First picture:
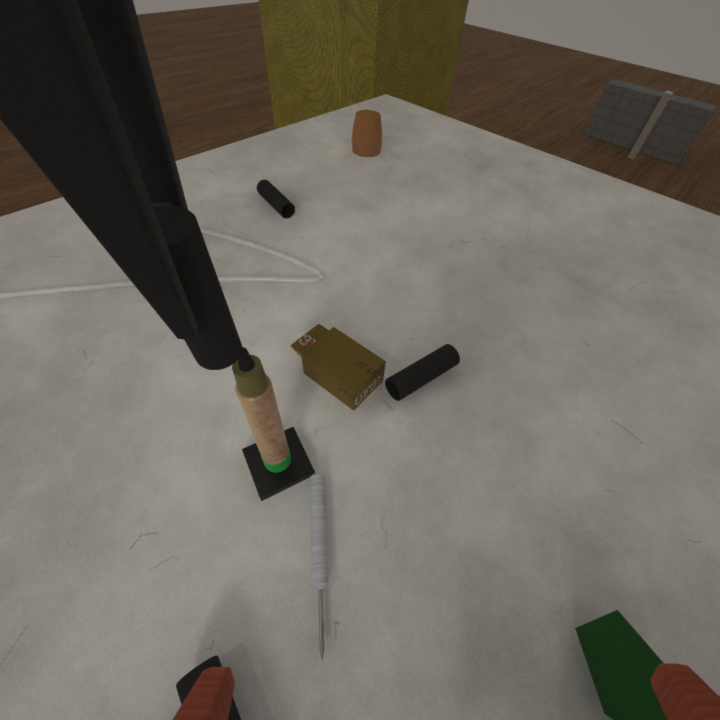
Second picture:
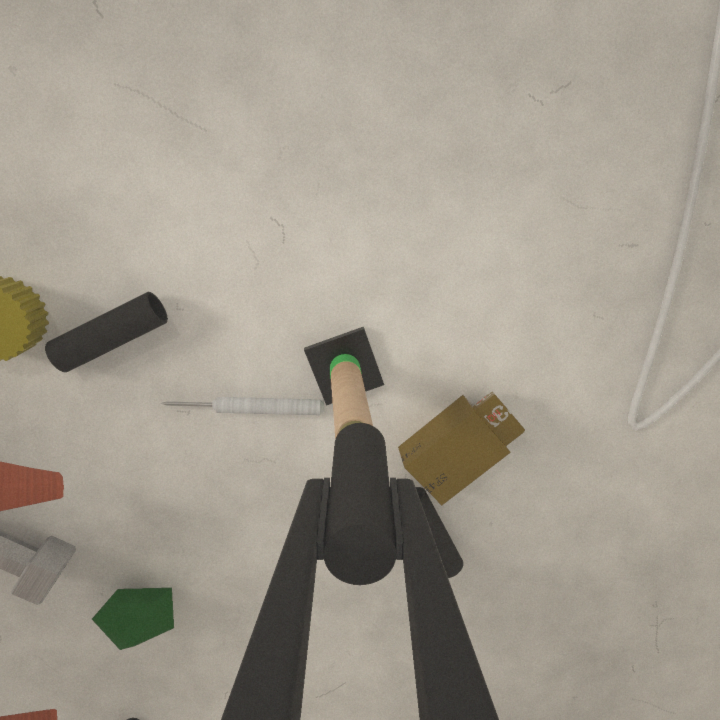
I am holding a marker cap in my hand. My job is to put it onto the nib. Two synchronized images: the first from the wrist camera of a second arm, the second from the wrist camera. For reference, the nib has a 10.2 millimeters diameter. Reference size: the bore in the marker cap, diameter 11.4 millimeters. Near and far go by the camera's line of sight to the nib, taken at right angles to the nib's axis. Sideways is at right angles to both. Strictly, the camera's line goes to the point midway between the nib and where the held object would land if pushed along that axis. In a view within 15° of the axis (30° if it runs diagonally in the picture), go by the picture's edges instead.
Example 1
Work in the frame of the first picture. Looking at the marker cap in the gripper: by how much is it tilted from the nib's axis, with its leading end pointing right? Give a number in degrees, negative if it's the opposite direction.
1.4
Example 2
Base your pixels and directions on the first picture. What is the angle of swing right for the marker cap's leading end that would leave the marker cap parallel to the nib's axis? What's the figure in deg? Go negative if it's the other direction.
-1.4
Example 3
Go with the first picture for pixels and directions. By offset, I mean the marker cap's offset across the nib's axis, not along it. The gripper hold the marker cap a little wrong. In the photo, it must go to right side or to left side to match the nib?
Right side
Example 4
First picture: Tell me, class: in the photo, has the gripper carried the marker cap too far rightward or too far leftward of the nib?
It has carried it too far leftward.
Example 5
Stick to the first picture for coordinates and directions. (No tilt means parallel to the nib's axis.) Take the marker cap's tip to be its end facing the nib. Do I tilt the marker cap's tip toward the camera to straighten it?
Yes.
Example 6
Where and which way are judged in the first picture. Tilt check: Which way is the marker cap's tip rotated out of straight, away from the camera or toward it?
The tip is rotated 4.1° away from the camera.
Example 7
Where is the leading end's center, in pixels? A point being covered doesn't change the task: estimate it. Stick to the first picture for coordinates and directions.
[219, 351]
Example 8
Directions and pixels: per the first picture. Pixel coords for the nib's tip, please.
[242, 350]
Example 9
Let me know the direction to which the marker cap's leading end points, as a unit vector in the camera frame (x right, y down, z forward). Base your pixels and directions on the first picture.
[-0.06, 0.57, 0.82]
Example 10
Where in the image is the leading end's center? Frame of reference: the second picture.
[359, 445]
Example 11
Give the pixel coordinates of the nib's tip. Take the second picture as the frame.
[359, 465]
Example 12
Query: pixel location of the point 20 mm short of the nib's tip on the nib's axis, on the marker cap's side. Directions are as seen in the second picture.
[365, 508]
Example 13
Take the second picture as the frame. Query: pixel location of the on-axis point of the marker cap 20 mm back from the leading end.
[359, 485]
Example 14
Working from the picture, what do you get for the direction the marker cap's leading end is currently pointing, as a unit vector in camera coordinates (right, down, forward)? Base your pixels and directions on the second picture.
[0.00, -0.32, 0.95]
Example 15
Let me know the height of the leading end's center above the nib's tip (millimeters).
0.7
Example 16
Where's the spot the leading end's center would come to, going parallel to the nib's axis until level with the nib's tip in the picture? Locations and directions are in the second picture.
[359, 444]
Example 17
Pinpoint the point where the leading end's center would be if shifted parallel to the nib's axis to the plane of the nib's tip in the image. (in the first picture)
[219, 352]
